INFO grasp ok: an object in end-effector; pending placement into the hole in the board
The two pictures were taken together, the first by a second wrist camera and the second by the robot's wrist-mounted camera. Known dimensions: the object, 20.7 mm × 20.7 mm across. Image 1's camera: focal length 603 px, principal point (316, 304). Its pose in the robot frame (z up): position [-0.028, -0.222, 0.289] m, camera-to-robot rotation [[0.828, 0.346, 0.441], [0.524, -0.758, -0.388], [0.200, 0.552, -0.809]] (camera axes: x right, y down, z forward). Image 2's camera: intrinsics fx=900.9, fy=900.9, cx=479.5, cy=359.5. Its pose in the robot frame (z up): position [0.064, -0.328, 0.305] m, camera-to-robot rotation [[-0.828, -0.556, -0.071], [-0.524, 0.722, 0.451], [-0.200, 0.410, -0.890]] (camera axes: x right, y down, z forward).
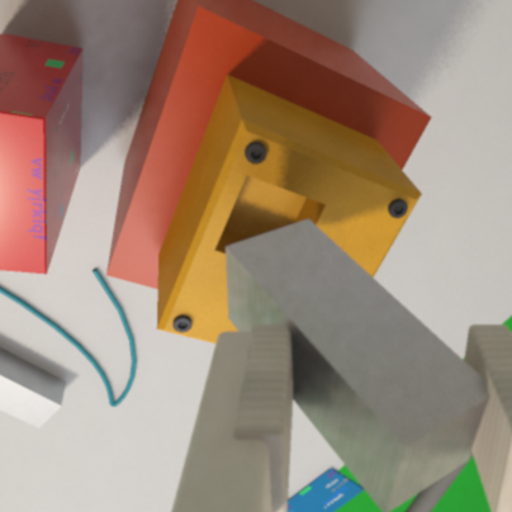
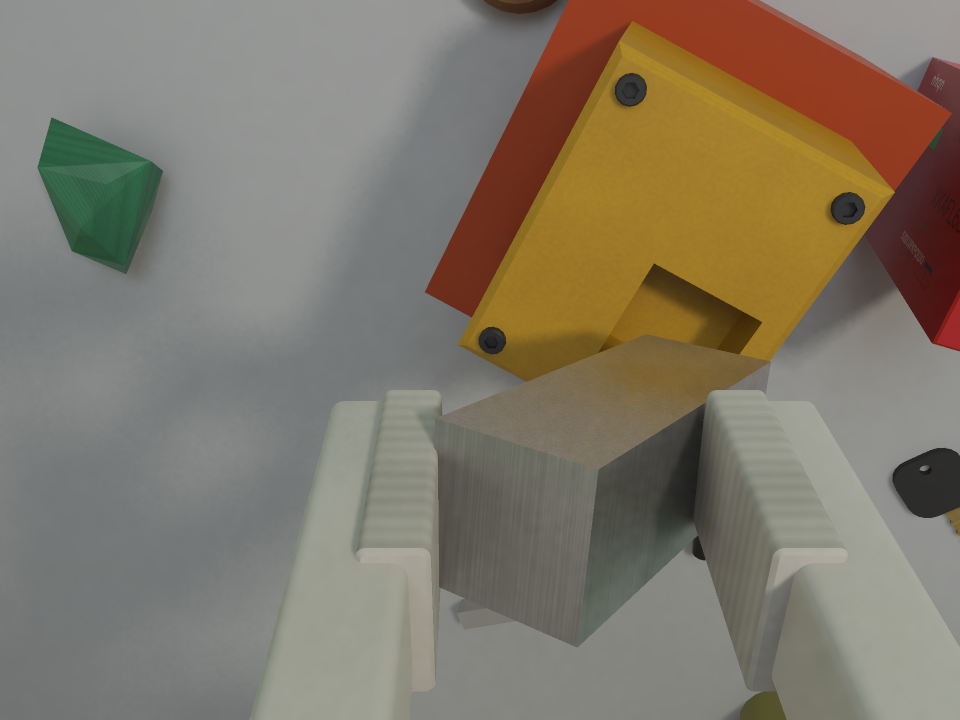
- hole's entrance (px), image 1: (270, 227)
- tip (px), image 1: (267, 269)
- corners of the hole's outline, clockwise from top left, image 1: (246, 175), (326, 204), (290, 274), (214, 250)
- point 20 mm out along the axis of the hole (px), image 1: (281, 266)
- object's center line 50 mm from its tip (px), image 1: (413, 426)
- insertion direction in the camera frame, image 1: [-0.20, -0.55, 0.81]
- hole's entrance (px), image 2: (675, 341)
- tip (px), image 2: (696, 409)
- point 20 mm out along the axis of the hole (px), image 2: (674, 389)
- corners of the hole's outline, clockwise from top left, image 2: (653, 263), (762, 322), (695, 415), (593, 360)
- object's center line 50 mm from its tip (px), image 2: (537, 509)
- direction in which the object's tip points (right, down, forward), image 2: [0.57, -0.19, 0.80]
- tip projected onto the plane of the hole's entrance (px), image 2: (695, 351)
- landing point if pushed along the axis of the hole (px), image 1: (255, 223)
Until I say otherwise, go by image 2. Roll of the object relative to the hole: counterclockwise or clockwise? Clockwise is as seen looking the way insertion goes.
counterclockwise
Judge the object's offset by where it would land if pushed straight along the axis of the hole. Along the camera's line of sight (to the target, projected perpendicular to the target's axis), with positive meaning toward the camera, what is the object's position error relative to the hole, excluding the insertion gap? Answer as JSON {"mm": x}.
{"mm": -2}
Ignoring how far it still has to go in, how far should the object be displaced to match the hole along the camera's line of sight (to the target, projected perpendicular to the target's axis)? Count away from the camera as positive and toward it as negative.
-2 mm
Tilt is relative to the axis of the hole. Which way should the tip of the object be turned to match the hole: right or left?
Left
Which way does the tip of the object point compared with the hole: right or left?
Right
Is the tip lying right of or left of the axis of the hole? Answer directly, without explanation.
right
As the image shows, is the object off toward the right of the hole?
Yes
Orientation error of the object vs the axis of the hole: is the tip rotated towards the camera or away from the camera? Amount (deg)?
away, 13 degrees
